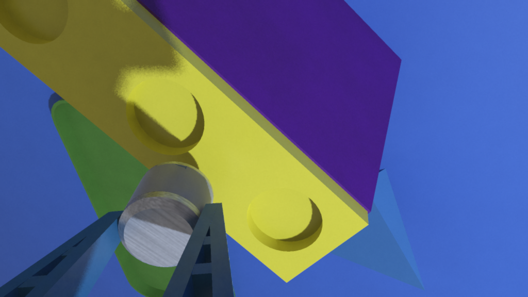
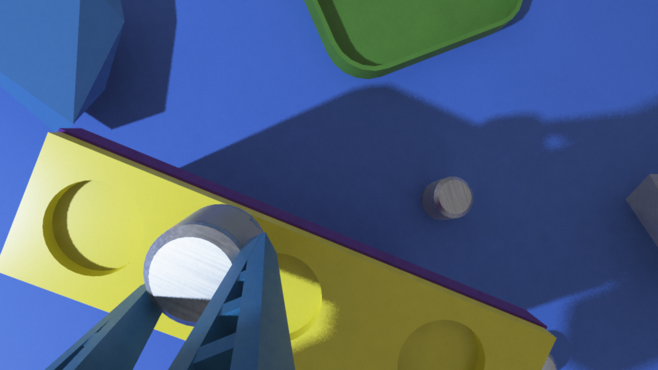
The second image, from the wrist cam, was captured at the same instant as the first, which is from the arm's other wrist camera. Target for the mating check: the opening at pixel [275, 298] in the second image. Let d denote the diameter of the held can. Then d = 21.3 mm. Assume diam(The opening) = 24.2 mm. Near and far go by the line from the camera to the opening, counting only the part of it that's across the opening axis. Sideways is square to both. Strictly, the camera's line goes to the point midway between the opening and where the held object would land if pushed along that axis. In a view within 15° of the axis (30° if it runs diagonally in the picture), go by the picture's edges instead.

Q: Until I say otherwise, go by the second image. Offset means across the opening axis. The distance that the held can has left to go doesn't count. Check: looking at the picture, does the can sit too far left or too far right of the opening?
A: Too far left

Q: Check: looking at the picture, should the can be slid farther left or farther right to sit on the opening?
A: Farther right

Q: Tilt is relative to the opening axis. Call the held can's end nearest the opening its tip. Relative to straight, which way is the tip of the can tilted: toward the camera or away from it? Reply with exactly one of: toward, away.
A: toward

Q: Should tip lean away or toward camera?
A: away

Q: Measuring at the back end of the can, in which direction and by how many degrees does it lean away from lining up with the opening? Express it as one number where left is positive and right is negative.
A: +7.2°

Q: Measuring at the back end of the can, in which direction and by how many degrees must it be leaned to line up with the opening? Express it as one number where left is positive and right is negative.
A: -7.2°

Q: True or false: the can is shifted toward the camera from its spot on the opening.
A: True

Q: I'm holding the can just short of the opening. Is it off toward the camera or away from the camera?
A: It's off toward the camera.

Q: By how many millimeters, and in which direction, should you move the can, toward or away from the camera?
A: 12.3 mm away from the camera
